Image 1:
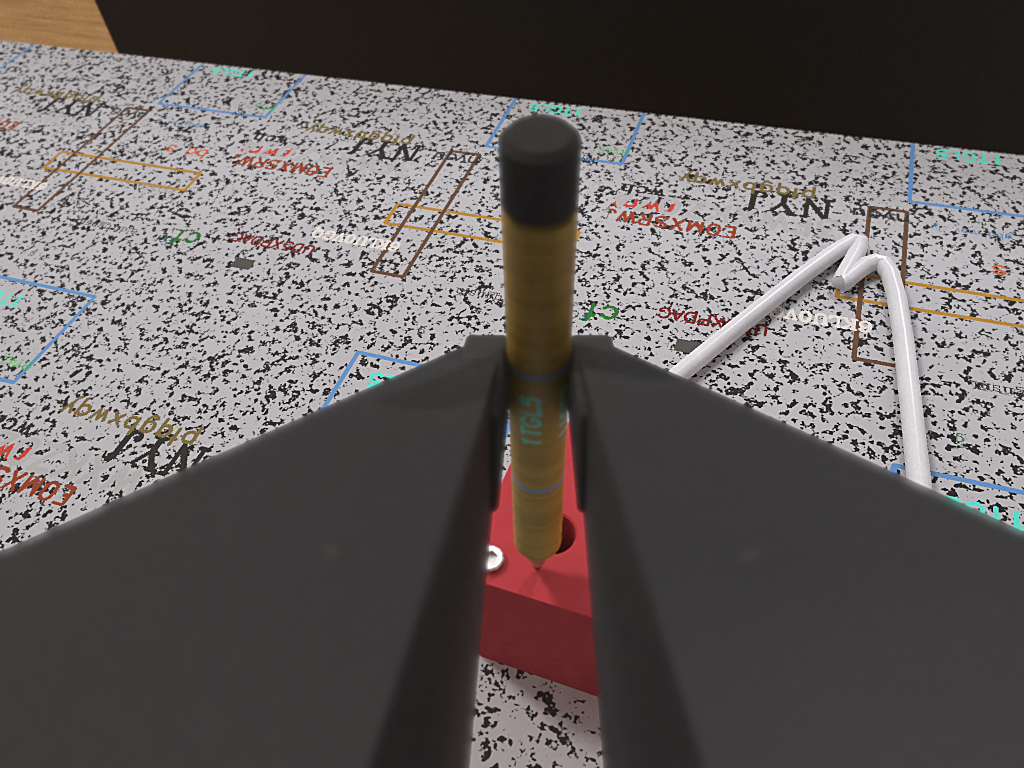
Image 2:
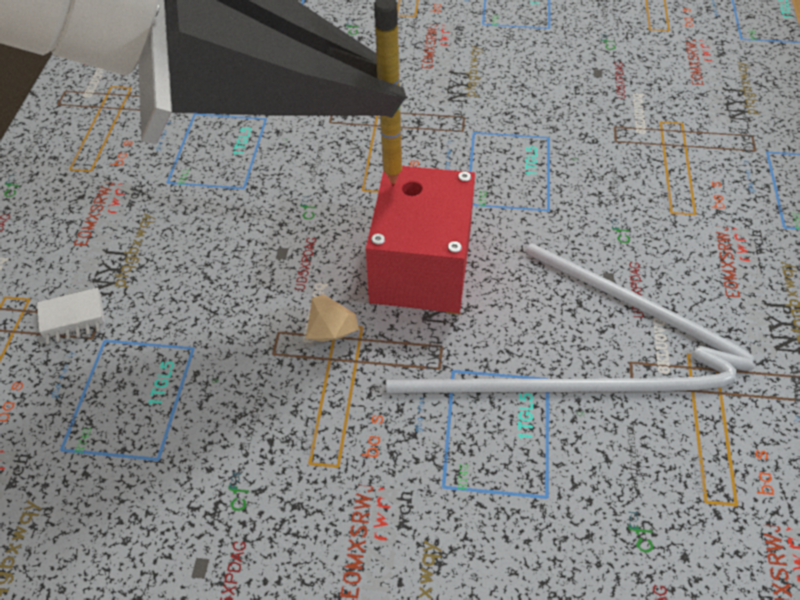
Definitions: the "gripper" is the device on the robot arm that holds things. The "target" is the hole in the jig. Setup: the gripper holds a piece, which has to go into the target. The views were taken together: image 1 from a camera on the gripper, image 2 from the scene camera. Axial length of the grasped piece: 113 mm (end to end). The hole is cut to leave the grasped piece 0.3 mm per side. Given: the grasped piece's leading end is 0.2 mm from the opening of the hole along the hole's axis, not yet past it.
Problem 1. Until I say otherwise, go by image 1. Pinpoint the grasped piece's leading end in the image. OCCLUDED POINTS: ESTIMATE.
(537, 568)
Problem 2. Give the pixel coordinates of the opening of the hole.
(552, 532)
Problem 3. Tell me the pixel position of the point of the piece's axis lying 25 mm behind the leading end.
(537, 510)
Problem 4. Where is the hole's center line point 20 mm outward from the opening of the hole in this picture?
(549, 484)
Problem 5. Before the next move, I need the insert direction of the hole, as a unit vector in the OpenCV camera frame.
[0.07, 0.66, 0.75]
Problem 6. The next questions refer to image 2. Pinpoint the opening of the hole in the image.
(411, 188)
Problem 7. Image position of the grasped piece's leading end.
(393, 186)
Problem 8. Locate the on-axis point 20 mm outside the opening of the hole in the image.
(411, 159)
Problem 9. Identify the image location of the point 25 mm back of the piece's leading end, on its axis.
(391, 152)
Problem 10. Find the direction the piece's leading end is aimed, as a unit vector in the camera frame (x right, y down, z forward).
[0.02, 0.57, 0.82]
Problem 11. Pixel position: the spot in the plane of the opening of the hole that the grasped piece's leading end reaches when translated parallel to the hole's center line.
(393, 186)
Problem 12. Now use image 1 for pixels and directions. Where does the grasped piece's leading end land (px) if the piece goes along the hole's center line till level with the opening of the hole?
(537, 568)
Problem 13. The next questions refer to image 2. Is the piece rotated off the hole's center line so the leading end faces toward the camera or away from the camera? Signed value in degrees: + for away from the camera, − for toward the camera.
3
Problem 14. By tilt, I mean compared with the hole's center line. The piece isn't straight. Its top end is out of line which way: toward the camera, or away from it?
toward
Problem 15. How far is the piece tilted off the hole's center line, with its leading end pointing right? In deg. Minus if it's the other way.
1
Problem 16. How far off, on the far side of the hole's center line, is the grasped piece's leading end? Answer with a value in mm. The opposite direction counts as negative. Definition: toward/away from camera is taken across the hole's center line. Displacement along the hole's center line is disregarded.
1.7
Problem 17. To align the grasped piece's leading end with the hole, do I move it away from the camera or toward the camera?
toward
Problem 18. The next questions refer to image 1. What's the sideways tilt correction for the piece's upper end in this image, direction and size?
Left, 3°
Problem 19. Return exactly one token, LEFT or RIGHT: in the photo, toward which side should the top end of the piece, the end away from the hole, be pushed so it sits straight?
LEFT
